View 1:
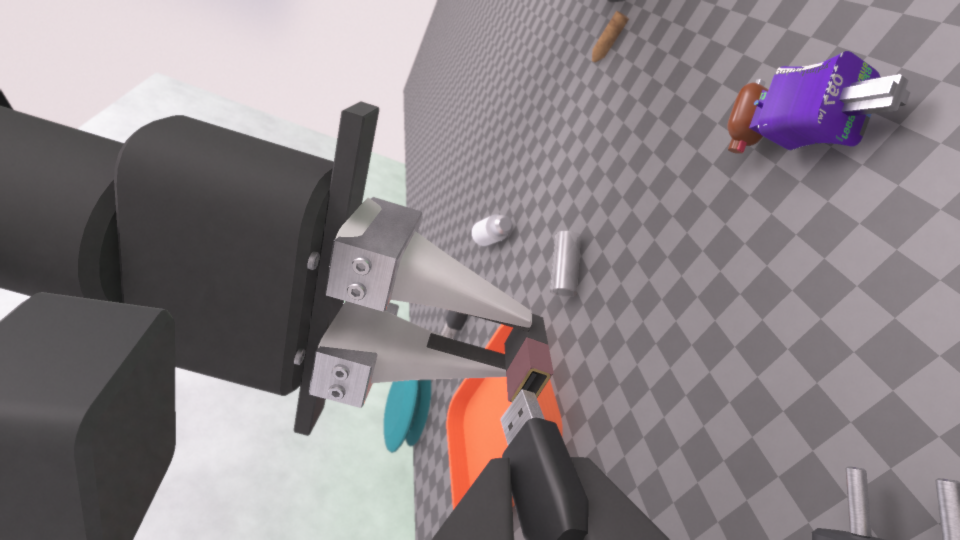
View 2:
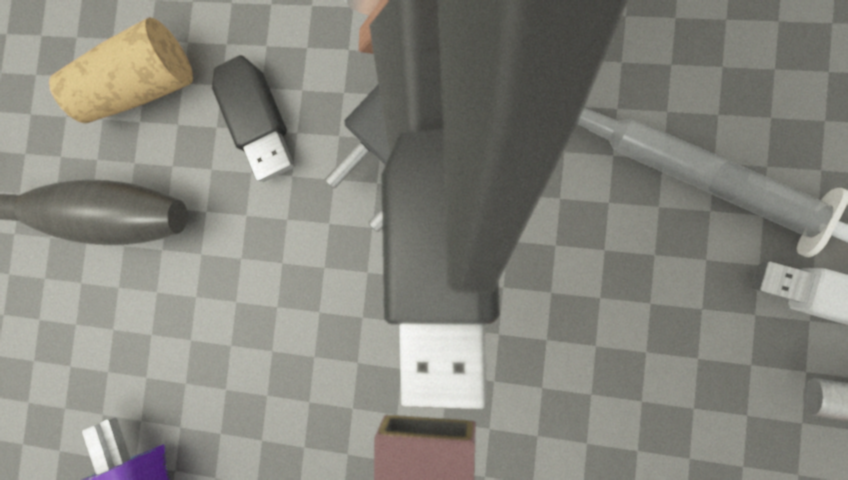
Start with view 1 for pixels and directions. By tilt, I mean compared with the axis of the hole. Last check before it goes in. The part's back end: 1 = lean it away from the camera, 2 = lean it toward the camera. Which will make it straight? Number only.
2
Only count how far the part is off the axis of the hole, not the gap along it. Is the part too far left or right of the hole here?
left
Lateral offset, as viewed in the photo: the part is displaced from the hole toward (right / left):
Left
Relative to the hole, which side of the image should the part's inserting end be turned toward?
Right
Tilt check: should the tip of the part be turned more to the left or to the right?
right
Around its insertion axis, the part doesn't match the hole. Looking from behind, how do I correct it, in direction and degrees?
Counter-clockwise by 6°
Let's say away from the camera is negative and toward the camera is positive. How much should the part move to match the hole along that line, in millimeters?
+1.0 mm
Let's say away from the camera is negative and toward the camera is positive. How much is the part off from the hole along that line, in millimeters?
-1.0 mm
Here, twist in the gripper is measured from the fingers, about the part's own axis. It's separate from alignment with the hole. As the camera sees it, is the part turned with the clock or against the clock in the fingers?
with
